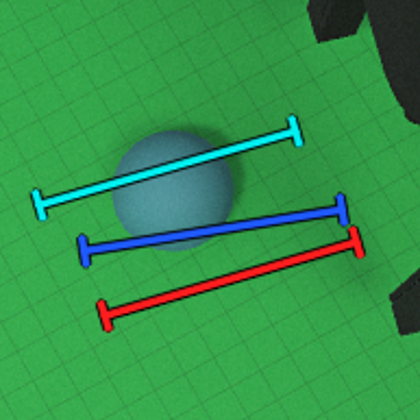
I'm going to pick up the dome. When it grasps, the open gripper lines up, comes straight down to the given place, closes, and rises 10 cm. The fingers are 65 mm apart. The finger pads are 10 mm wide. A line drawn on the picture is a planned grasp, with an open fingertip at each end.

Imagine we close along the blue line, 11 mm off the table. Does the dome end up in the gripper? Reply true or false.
false
